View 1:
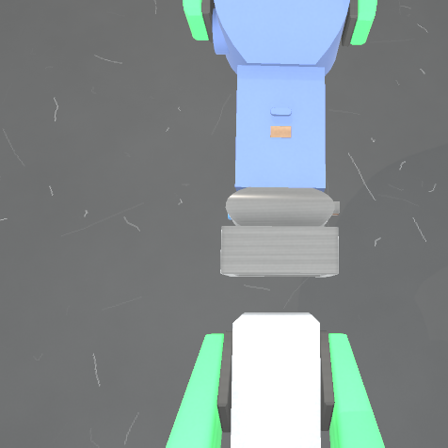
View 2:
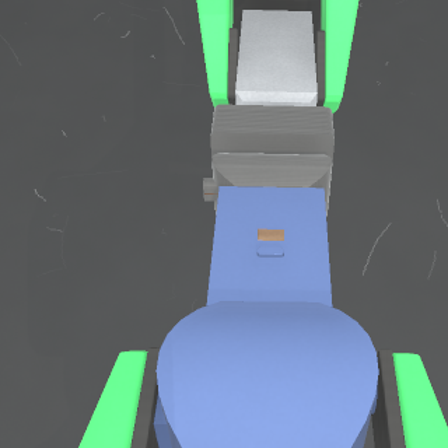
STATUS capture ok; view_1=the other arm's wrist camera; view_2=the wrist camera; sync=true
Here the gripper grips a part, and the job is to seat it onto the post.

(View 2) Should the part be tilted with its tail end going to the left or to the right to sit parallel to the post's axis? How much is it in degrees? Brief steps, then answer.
Leading end at x=272, y=142
50 mm back along its center line: x=269, y=301
If it were straight, that would be at x=270, y=300
The difference has a component of 0.5 px to the left
At about 5.15 px/mm, that's 0.5 / 5.15 = 0.1 mm
Its tail end leans asin(0.1 / 50) = 0° that way
Answer: 0°

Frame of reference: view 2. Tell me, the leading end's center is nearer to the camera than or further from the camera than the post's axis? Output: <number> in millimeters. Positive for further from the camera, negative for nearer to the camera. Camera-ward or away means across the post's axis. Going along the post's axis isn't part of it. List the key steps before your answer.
View 2: leading end at x=272, y=142, post at x=276, y=120
View 1: leading end at x=279, y=275, post at x=276, y=313
Let g be the gap along the axis, d the offset away from view 2's camera, and s the offset to the right in view 2
s ≈ -0.7 mm
In view 2 it looks 5.4 mm out along the axis: 0.58 g + 0.81 d = 5.4
In view 1 it looks 9.8 mm out along the axis: 1.0 g + 0.05 d = 9.8
Solving: g = 9.8 mm, d = -0.4 mm
Answer: -0.4

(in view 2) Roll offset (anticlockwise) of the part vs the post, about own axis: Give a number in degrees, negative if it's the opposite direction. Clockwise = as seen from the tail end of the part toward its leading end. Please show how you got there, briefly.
Across its leading end, its midline runs from x=216, y=141 to x=329, y=143
Matched to the post, that would run from x=216, y=141 to x=329, y=143
So it's rolled about 0°
Answer: 0

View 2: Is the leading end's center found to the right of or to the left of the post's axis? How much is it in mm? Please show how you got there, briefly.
Leading end at x=272, y=142, post at x=276, y=120
Gap along the axis ≈ 9.8 mm
Pushed straight on, it lands at x=273, y=119
Its miss has a component of 2.8 px to the left
Scale that way ≈ 3.84 px/mm
Offset = 2.8 / 3.84 = 0.7 mm
Answer: 0.7 mm left
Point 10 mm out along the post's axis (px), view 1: x=276, y=274
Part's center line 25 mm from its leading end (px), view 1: x=280, y=181
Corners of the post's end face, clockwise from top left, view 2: x=242, y=101, x=310, y=102, x=307, y=139, x=243, y=138
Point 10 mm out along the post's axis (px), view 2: x=275, y=144
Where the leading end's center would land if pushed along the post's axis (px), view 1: x=279, y=313

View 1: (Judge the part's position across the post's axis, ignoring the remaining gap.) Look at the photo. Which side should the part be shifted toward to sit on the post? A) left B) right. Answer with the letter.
A

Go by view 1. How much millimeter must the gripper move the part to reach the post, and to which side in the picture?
0.7 mm to the left
